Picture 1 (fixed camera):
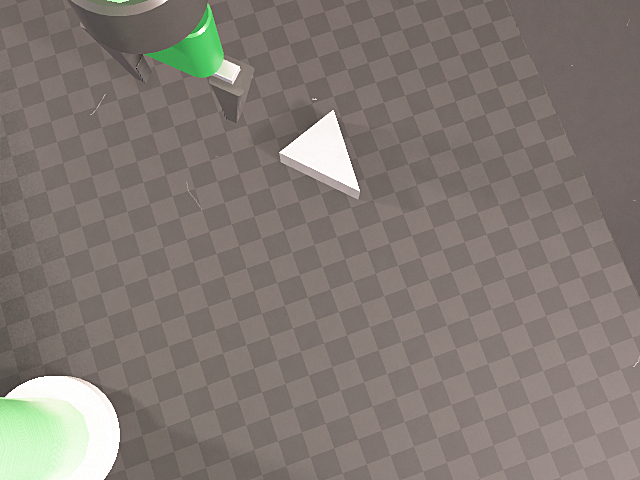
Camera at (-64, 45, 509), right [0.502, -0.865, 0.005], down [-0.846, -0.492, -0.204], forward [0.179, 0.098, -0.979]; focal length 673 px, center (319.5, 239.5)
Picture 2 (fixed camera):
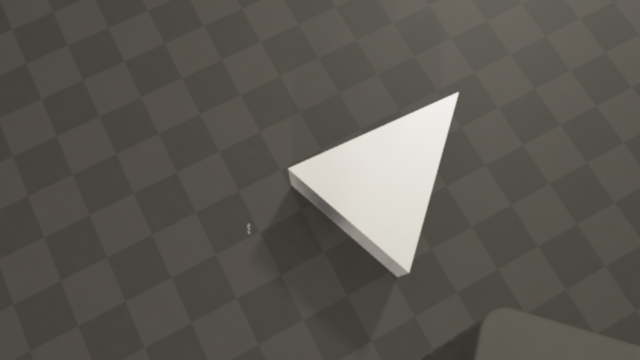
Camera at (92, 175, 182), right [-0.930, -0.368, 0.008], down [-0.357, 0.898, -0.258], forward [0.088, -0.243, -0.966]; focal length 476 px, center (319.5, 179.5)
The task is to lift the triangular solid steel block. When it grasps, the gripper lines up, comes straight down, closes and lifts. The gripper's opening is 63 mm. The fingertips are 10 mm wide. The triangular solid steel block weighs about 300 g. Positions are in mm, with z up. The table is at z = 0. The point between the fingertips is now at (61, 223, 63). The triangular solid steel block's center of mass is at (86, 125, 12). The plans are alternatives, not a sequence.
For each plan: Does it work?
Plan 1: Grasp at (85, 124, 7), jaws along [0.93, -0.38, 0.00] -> Yes.
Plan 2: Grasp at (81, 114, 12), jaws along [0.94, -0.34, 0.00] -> Yes.
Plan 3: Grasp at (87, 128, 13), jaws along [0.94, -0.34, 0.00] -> Yes.
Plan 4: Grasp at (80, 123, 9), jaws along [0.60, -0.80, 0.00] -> Yes.
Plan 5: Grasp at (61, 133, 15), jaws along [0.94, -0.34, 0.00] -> No.
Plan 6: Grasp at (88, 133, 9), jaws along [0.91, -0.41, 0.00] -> Yes.
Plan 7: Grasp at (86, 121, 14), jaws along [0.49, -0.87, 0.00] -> No.
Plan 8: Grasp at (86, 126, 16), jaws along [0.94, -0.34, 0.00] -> Yes.
